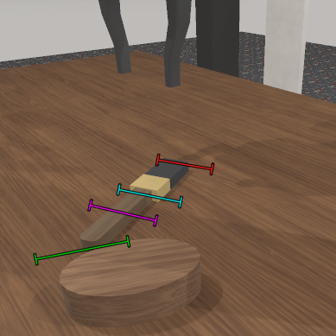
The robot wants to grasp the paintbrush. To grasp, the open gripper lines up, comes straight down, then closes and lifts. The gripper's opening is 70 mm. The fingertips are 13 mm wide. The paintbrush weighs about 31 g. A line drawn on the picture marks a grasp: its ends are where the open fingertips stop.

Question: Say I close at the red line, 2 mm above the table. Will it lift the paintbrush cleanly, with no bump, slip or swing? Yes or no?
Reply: No
